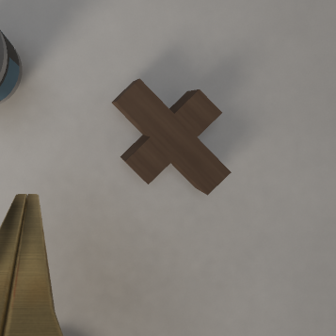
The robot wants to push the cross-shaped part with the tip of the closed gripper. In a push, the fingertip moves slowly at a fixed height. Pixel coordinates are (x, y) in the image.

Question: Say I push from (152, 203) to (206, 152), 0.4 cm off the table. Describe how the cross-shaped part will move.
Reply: It slides, and turns counterclockwise by about 30° (seen from above).
